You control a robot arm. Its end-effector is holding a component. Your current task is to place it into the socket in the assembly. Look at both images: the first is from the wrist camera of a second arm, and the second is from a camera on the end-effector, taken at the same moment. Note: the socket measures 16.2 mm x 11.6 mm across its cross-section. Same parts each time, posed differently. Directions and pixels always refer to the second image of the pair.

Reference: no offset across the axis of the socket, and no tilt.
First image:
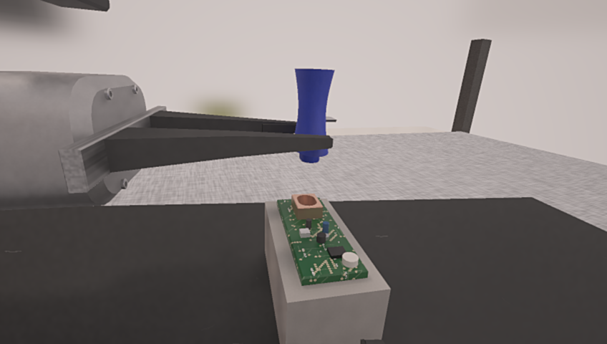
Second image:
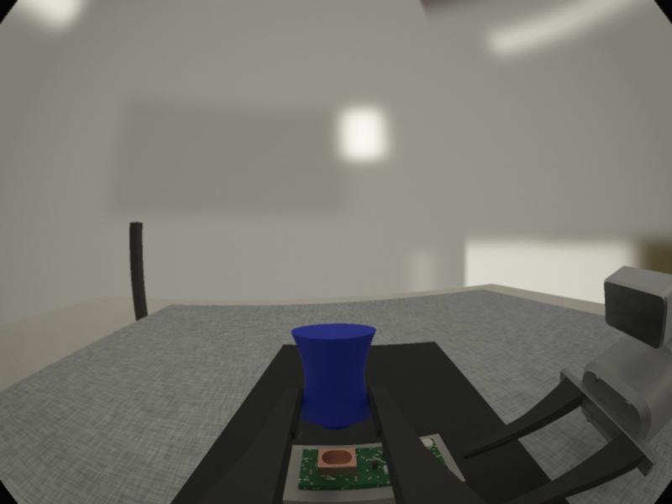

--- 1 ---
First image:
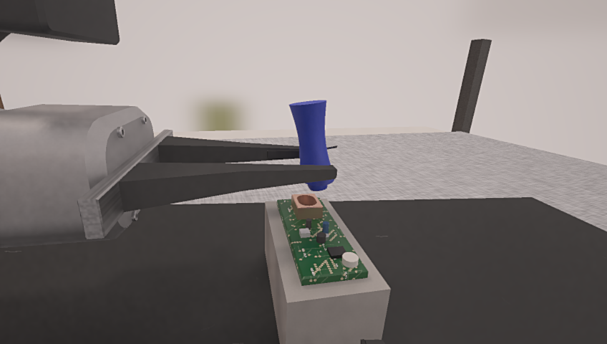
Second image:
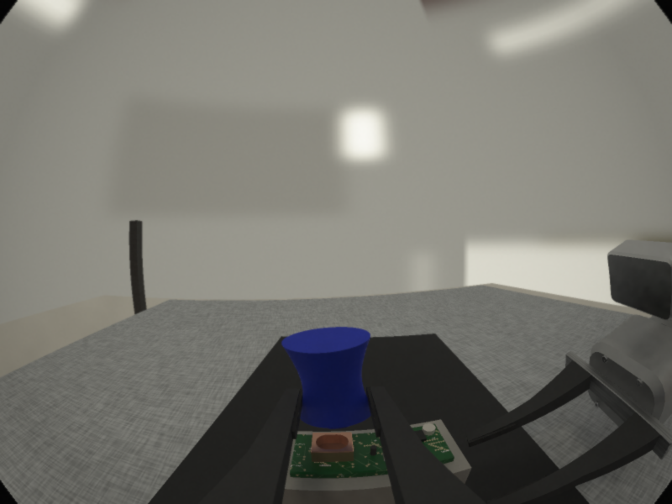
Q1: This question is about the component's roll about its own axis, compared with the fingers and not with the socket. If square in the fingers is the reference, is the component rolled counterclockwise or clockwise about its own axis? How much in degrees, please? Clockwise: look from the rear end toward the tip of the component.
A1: 0°
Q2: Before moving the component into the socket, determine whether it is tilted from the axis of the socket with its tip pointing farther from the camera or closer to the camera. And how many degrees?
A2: farther, 9°
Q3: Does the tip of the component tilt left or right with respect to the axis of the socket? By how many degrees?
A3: right, 5°
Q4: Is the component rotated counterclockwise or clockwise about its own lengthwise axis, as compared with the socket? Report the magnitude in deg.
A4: 0°
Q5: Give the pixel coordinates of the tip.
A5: (337, 421)

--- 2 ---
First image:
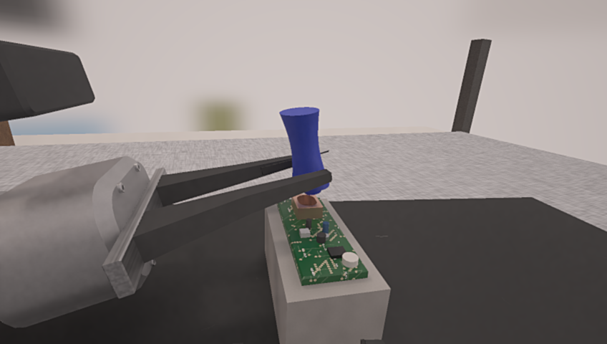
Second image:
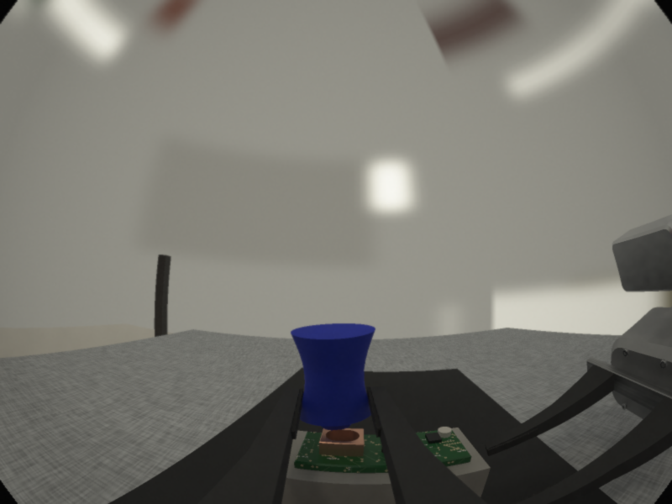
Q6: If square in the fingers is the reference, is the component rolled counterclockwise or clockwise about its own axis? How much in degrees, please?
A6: counterclockwise, 5°
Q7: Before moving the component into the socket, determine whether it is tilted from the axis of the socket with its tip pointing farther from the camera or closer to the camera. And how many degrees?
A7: farther, 12°
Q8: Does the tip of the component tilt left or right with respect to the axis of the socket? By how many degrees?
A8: right, 2°
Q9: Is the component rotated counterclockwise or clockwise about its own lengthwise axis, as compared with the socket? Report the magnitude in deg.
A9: counterclockwise, 11°
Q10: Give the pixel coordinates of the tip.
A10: (335, 423)

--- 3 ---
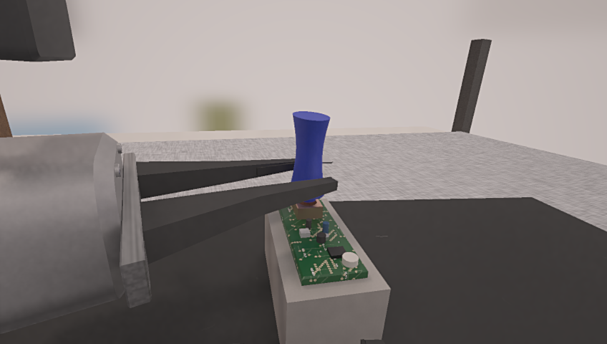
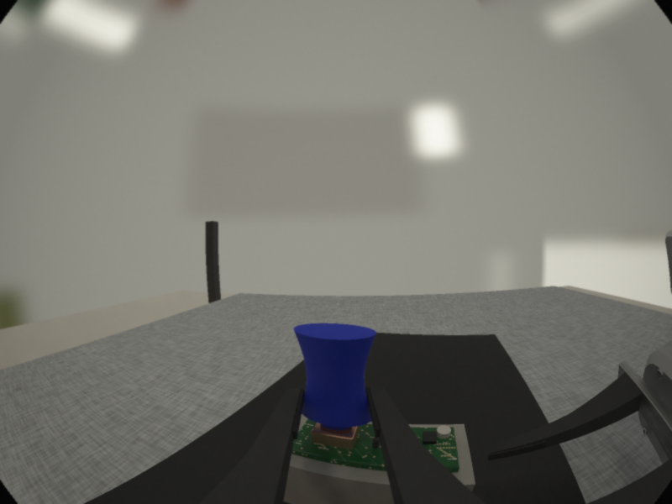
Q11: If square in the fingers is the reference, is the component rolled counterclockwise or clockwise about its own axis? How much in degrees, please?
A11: clockwise, 18°
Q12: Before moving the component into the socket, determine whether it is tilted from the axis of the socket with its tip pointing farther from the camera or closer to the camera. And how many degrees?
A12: 0°
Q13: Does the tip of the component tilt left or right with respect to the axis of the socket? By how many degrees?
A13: 0°
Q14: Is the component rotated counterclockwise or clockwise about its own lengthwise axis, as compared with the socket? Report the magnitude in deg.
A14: 0°
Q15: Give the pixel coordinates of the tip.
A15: (335, 423)
